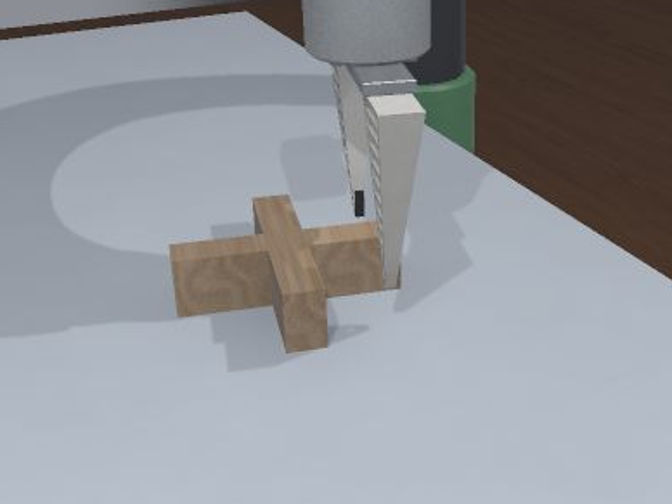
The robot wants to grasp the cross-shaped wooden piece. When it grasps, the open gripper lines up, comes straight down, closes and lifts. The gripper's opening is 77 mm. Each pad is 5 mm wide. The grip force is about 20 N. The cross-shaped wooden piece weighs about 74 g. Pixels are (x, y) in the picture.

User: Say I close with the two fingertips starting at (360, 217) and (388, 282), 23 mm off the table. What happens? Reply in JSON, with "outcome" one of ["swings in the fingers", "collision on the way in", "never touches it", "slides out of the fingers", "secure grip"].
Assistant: {"outcome": "secure grip"}
